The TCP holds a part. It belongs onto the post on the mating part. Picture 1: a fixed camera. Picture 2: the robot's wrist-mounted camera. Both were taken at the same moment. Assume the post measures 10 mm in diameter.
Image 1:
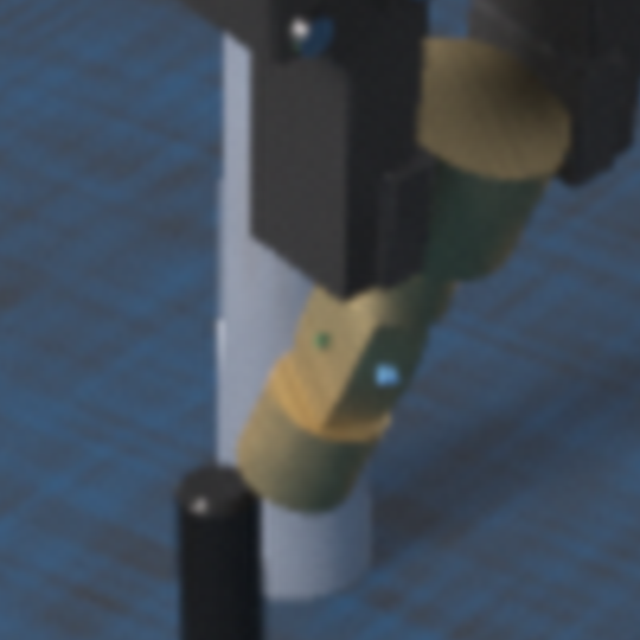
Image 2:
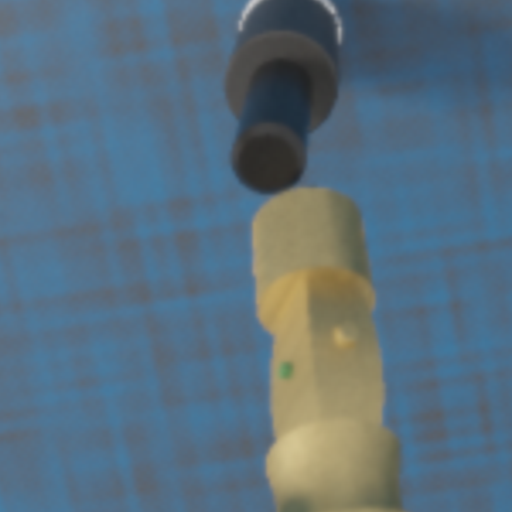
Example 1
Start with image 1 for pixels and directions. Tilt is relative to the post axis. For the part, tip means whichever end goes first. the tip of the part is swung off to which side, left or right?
left
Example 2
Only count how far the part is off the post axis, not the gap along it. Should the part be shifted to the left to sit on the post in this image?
Yes
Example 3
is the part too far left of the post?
no
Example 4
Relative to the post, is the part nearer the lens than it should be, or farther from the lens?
Nearer
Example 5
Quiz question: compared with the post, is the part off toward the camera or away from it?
Toward it
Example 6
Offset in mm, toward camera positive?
1.9 mm
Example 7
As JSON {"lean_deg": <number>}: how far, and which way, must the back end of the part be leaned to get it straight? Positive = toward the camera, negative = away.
{"lean_deg": -13}
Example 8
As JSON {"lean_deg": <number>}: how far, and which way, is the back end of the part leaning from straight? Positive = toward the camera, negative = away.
{"lean_deg": 13}
